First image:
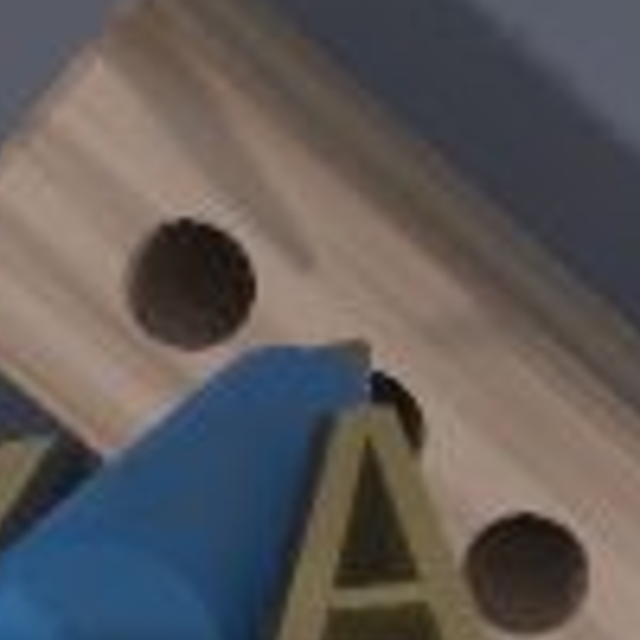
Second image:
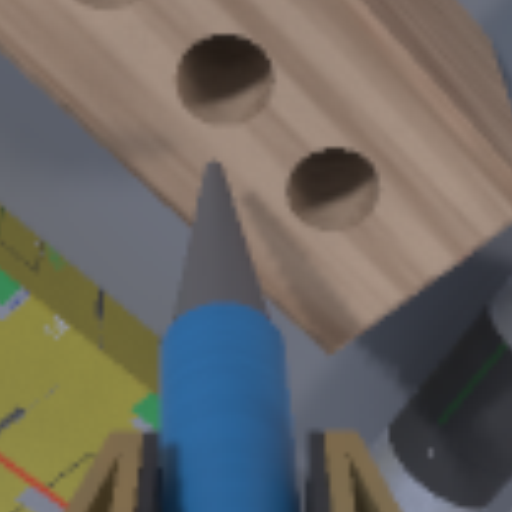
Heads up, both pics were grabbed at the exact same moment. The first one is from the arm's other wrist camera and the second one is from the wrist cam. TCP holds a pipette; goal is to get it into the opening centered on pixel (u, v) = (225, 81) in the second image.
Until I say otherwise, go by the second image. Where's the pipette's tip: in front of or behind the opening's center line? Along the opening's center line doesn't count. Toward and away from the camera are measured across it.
behind

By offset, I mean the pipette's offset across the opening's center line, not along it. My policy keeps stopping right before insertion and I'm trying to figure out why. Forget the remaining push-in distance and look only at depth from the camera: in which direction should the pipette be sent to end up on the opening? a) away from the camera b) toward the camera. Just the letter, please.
b

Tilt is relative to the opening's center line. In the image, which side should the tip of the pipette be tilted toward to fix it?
Right

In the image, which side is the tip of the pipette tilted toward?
Left

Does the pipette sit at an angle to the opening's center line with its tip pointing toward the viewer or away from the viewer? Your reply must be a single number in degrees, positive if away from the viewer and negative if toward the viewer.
-2

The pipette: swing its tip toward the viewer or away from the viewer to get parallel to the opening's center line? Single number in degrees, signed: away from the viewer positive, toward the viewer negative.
2
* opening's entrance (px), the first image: (360, 432)
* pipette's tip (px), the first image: (357, 351)
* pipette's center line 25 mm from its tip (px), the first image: (314, 404)
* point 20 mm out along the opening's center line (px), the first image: (335, 487)
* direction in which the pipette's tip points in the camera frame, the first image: [0.06, -0.21, 0.98]
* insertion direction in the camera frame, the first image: [0.03, -0.24, 0.97]
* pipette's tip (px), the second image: (213, 169)
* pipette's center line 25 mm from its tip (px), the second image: (219, 284)
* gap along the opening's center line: 6.1 mm
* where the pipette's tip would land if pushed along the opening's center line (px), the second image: (213, 145)
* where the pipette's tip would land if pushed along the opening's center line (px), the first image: (364, 339)
